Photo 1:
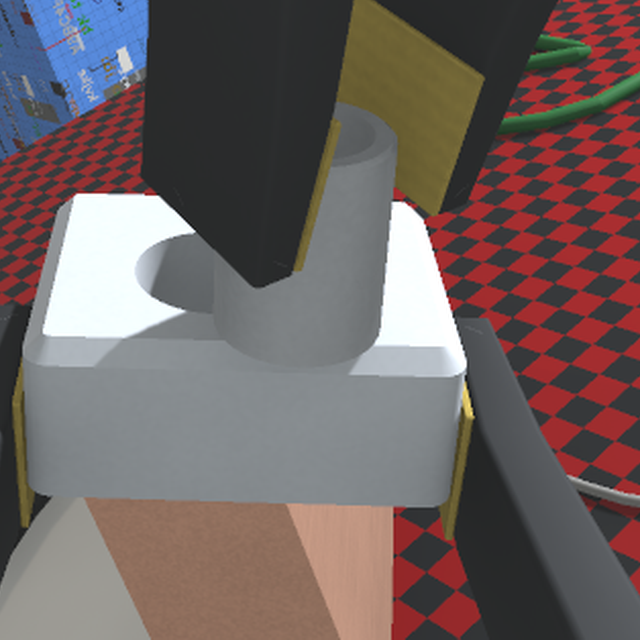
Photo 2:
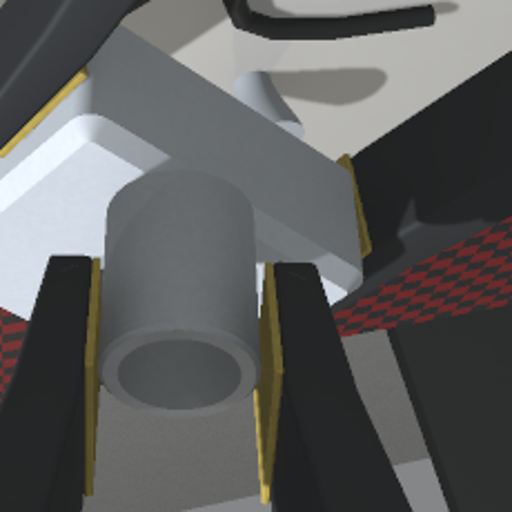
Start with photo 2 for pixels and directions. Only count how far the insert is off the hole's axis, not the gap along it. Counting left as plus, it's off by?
-1.0 mm

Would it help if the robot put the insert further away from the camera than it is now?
Yes

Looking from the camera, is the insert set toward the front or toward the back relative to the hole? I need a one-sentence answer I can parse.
It is set toward the front.
